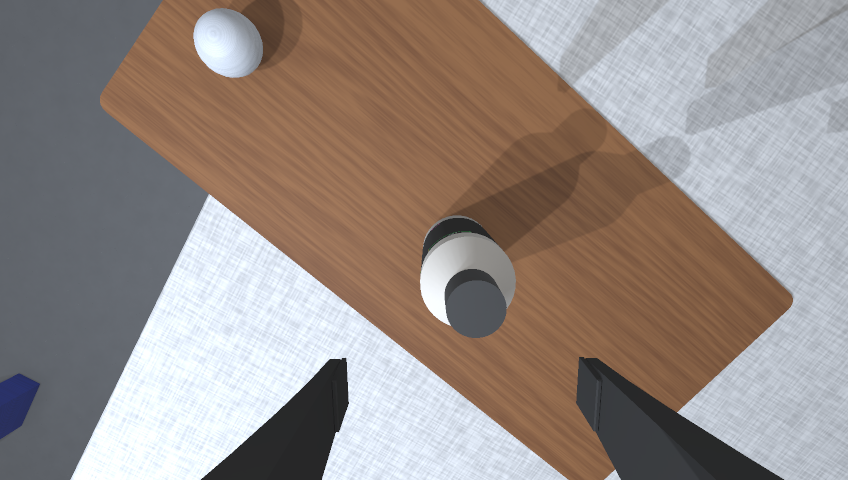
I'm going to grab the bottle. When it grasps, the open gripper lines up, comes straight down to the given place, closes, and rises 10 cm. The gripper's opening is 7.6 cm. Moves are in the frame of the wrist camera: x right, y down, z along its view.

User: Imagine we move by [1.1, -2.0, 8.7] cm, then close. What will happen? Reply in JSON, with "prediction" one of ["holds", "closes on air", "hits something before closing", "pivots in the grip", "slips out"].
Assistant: {"prediction": "holds"}
